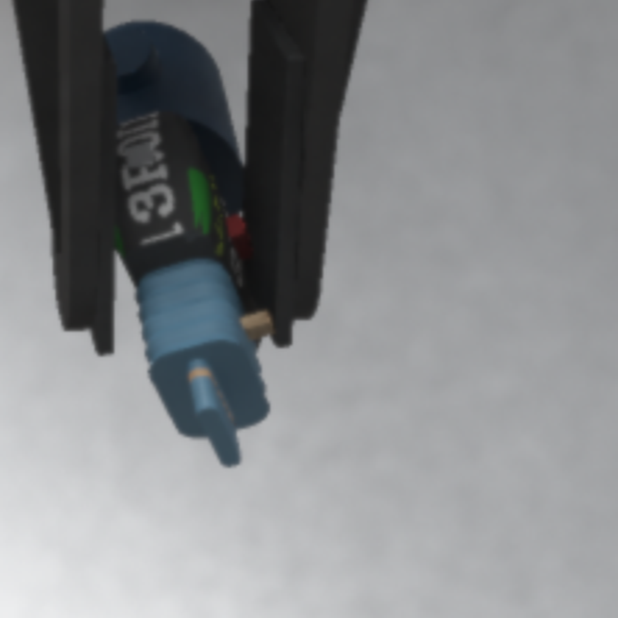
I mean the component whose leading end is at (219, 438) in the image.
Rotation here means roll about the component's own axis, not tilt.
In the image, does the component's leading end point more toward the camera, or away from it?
toward
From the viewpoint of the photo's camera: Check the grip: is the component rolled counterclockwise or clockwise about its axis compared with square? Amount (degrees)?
21° counterclockwise
